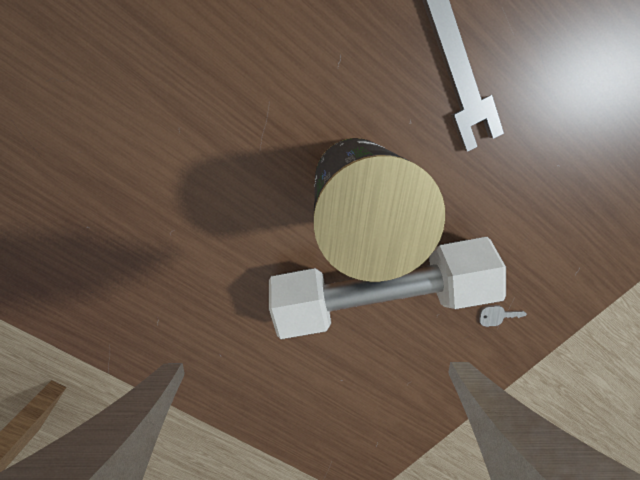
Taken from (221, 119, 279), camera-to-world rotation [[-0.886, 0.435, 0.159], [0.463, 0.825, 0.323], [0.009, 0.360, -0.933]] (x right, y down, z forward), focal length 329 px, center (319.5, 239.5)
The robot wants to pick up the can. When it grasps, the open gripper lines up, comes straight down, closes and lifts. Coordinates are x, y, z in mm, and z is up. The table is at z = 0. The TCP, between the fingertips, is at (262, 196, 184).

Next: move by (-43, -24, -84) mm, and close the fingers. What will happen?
It's held firmly, and lifts cleanly.
